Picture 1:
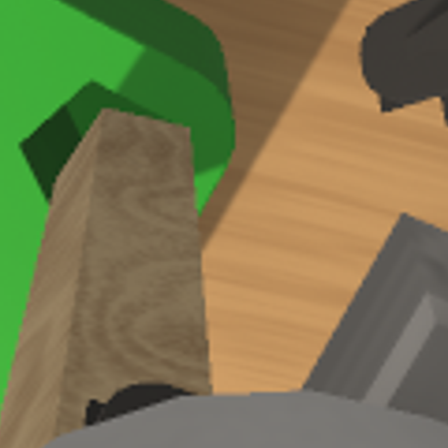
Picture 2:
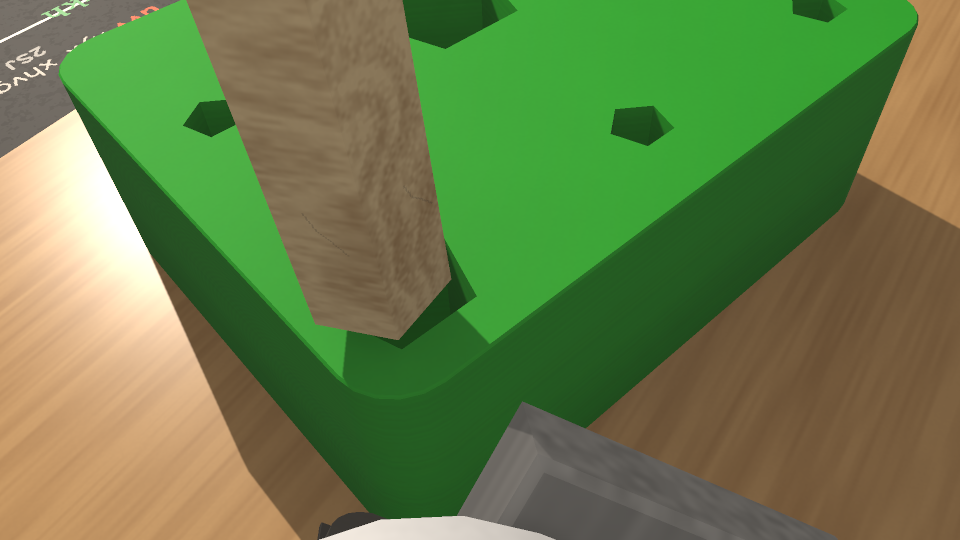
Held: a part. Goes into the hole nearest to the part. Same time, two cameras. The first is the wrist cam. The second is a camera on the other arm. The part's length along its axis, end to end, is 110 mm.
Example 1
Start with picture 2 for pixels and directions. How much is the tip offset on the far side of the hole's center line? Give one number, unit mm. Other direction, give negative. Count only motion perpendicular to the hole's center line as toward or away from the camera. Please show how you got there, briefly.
Picture 2: tip at [379, 289], hole at [399, 284]
Picture 1: tip at [131, 171], hole at [101, 159]
Let g be the gap along the axis, d the offset away from picture 2's camera, and s the offset to the right in picture 2
s ≈ -3.1 mm
In picture 2 it looks -0.2 mm out along the axis: 0.65 g + 0.76 d + 0.01 s = -0.2
In picture 1 it looks 4.7 mm across the axis (right is positive): -0.7 d - 0.71 s = 4.7
Solving: g = 3.9 mm, d = -3.6 mm
Answer: -3.6
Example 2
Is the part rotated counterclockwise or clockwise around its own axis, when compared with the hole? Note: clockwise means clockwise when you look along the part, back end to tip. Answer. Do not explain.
Counterclockwise
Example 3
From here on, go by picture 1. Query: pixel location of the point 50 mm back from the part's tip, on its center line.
[123, 316]
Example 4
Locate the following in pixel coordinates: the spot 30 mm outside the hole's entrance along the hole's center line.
[86, 223]
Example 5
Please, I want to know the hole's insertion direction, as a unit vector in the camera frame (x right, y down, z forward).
[-0.11, -0.15, 0.98]
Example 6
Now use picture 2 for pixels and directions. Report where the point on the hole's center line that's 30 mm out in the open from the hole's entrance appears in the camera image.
[373, 135]
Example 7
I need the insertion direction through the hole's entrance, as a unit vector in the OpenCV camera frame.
[0.04, 0.66, 0.75]
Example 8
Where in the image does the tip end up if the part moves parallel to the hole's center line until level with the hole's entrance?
[382, 305]
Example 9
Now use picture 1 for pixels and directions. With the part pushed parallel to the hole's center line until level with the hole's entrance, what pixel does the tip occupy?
[133, 164]
